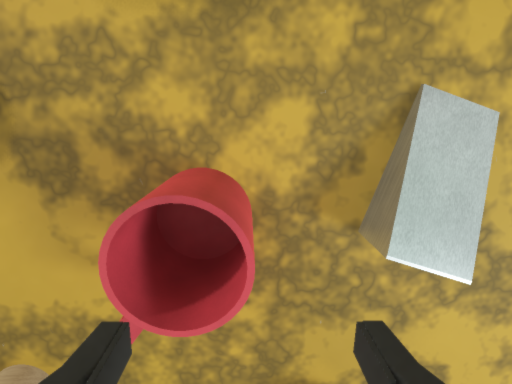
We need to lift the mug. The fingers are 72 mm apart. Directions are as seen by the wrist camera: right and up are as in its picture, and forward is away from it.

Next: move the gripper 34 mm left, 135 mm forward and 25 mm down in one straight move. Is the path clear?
No
